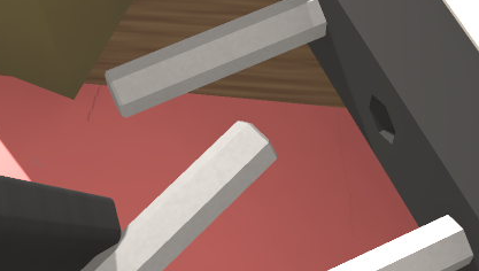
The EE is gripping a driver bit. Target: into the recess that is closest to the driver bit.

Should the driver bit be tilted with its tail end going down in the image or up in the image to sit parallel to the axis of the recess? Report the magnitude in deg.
20.2° up

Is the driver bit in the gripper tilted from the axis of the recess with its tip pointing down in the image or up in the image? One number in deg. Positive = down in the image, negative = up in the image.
-20.2

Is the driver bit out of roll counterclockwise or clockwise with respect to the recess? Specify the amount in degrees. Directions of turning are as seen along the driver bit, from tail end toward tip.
18.6° counterclockwise

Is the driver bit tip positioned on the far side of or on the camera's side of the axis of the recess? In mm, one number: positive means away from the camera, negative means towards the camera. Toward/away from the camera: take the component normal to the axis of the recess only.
-6

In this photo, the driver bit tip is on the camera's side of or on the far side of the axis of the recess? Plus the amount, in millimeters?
6 mm to the camera's side
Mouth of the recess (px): x=381, y=119
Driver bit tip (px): x=259, y=137
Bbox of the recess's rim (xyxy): [369, 95, 395, 142]
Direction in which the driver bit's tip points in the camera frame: [0.70, -0.68, 0.20]
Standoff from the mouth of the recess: 19 mm
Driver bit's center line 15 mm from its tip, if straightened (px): x=158, y=181
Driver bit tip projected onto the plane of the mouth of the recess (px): x=382, y=84
